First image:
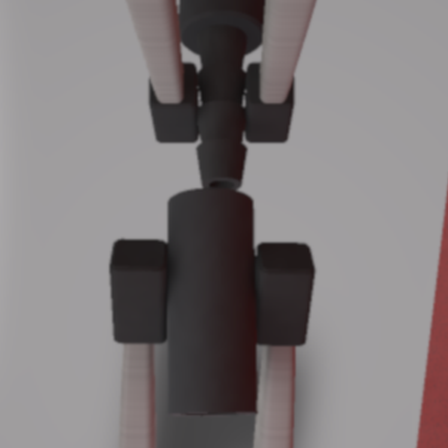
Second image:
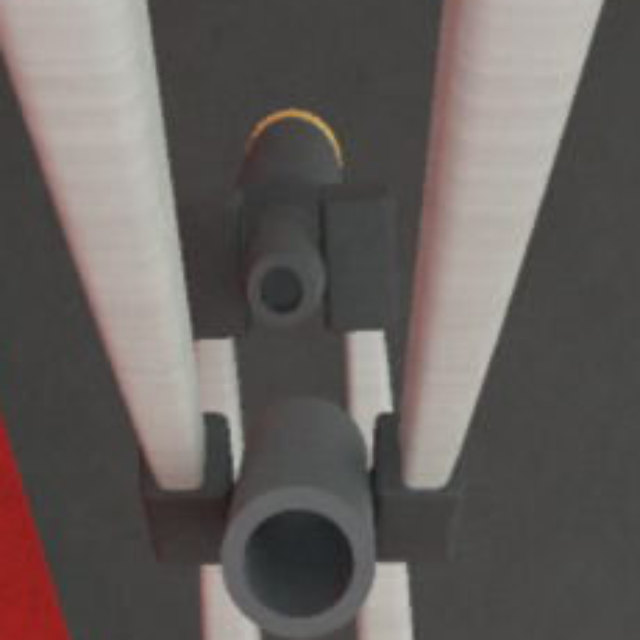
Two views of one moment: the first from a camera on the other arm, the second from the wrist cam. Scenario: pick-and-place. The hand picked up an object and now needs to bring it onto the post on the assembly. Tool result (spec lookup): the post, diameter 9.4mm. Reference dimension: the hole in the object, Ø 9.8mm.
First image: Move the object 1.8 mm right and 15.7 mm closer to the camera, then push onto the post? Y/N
No. That move goes the wrong way. Move the object 1.8 mm right and 15.7 mm farther from the camera. Then guide it straight on.
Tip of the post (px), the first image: (221, 185)
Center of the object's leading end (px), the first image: (210, 201)
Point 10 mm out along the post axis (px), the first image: (221, 238)
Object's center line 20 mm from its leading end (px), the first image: (212, 326)
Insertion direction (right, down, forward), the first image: [0.00, -0.99, 0.17]
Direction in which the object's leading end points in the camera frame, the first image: [-0.01, -0.99, 0.15]
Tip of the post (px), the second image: (281, 290)
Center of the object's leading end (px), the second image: (305, 461)
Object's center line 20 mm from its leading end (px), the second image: (301, 518)
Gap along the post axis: 8.6 mm
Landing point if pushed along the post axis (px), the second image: (305, 439)
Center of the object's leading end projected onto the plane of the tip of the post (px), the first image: (211, 149)
